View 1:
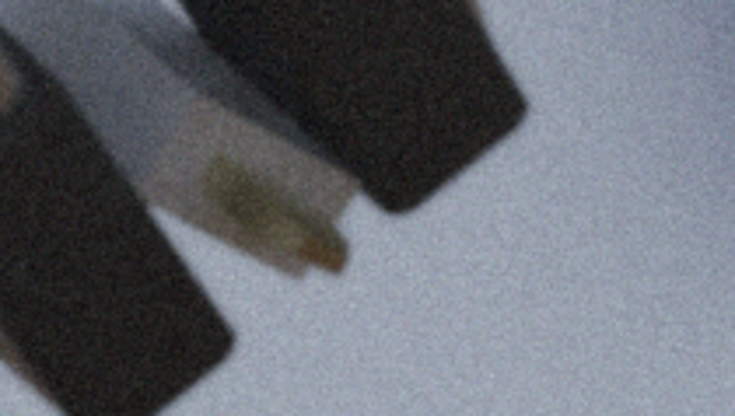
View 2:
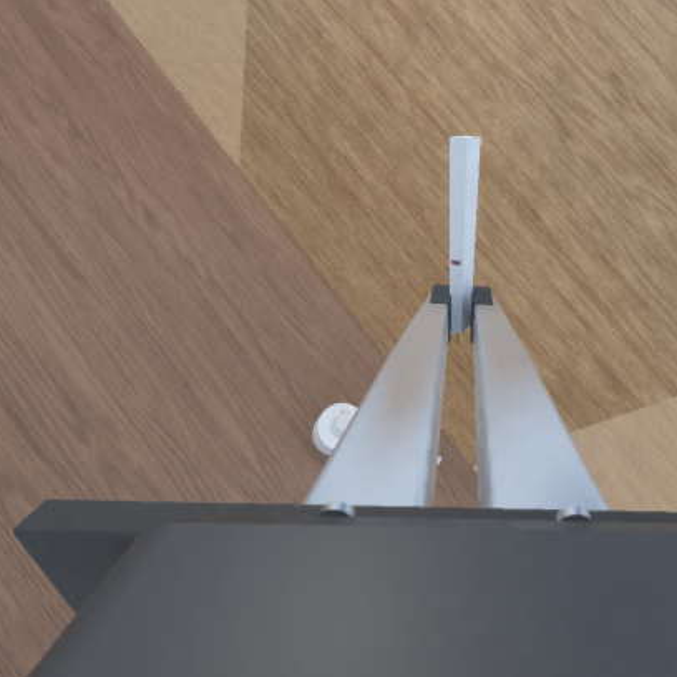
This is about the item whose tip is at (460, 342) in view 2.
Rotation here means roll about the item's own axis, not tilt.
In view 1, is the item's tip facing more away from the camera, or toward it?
toward
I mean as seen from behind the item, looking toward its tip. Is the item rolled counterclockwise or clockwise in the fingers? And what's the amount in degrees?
clockwise, 23.4 degrees
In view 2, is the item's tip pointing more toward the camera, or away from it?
away
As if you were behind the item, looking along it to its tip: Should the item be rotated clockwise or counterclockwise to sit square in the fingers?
counterclockwise
